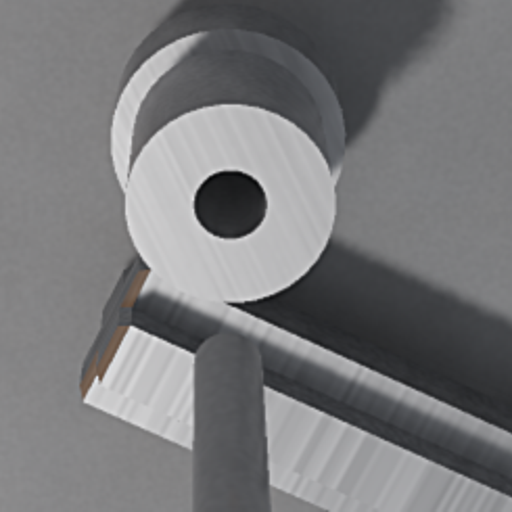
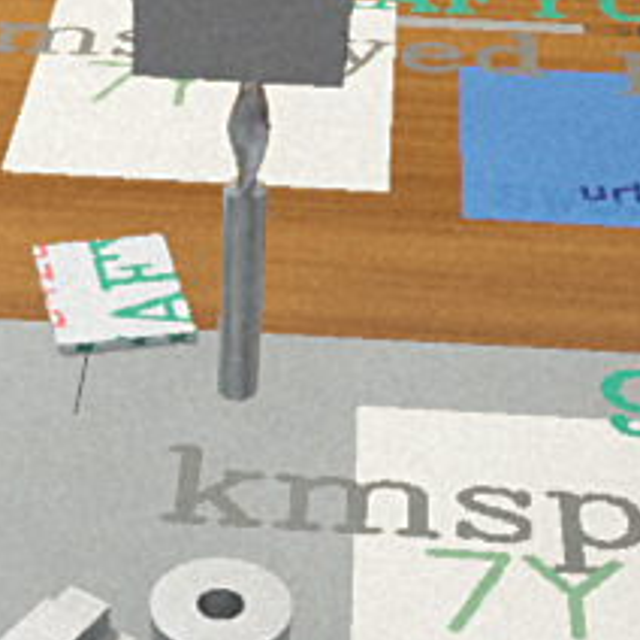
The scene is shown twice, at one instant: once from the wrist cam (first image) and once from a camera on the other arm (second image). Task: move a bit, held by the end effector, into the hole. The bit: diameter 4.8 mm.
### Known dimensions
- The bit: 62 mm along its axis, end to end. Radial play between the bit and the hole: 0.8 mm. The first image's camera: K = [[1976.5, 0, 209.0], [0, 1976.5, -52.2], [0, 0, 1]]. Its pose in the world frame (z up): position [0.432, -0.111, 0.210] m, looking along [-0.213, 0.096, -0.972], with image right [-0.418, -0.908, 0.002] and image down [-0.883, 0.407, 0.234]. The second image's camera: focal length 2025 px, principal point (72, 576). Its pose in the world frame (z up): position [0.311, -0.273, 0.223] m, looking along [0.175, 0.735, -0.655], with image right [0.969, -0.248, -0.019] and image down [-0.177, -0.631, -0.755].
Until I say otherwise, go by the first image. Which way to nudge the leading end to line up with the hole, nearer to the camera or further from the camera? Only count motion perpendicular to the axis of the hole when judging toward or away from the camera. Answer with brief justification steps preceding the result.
The first image: leading end at (227, 361), hole at (230, 204)
The second image: leading end at (237, 392), hole at (220, 604)
Let g be the gap along the axis, d the offset away from the first image's camera, and s the offset to the right in the first image
s ≈ -0.6 mm
In the first image it looks 11.0 mm out along the axis: 0.36 g + 0.93 d = 11.0
In the second image it looks 25.2 mm out along the axis: 0.75 g + 0.05 d - 0.66 s = 25.2
Solving: g = 33.1 mm, d = -1.0 mm
Final answer: Further
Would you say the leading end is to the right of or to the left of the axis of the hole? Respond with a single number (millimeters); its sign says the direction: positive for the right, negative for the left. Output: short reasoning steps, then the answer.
Leading end at (227, 361), hole at (230, 204)
Gap along the axis ≈ 33.2 mm
Pushed straight in, it lands at (223, 194)
Its miss has a component of 6.3 px to the left
Scale that way ≈ 11.47 px/mm
Offset = 6.3 / 11.47 = 0.5 mm
Final answer: -0.5
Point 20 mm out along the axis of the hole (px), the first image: (233, 297)
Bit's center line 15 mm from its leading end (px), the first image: (230, 465)
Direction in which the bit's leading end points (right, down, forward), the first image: [0.00, -0.23, 0.97]
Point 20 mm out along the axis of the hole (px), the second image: (225, 482)
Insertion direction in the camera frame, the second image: [0.02, 0.76, 0.66]
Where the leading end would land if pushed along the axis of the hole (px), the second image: (228, 602)
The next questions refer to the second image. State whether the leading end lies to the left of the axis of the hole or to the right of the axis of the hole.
Right
